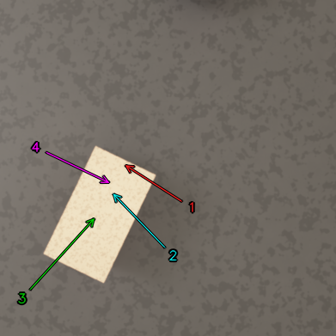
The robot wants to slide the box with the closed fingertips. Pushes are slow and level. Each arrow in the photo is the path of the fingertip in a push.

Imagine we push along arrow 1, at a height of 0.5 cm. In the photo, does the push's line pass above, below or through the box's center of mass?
Above it

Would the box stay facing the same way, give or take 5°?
No.
